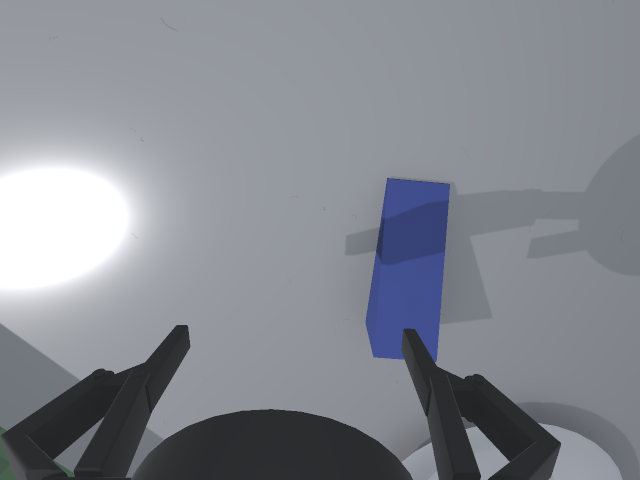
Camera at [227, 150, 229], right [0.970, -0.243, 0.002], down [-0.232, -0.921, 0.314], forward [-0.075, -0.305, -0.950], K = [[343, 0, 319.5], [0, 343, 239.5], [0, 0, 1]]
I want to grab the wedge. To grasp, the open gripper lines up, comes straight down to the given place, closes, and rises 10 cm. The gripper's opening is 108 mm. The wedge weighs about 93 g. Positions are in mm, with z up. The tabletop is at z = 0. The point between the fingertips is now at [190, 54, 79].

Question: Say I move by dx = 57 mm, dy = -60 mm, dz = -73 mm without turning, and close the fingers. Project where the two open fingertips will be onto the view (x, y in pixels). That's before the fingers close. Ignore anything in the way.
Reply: [325, 331] and [469, 333]

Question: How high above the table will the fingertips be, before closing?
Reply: 6 mm

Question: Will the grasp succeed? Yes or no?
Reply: Yes

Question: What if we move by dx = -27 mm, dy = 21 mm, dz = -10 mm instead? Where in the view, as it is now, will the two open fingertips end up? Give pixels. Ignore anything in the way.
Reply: [133, 302] and [340, 306]

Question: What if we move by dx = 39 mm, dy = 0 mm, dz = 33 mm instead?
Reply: [249, 363] and [513, 367]
